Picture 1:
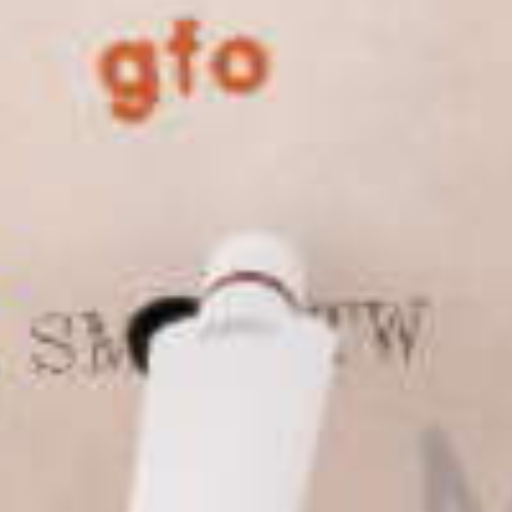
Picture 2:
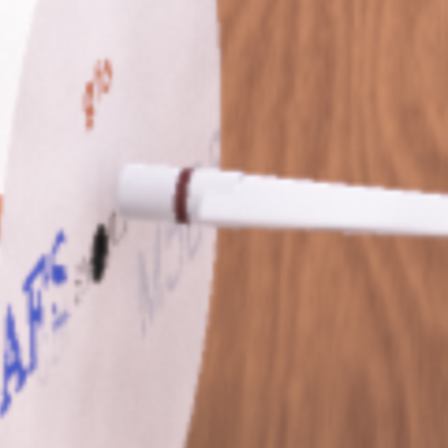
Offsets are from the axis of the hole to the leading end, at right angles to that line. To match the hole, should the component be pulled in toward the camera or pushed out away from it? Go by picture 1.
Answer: Pushed out
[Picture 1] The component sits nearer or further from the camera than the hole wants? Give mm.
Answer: Nearer, 6.1 mm.
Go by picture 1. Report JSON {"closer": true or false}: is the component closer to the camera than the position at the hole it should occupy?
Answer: {"closer": true}
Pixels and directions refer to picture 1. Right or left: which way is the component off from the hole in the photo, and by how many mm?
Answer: Right, 3.9 mm
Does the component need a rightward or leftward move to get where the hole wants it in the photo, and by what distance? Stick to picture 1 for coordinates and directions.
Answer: Leftward, 3.9 mm
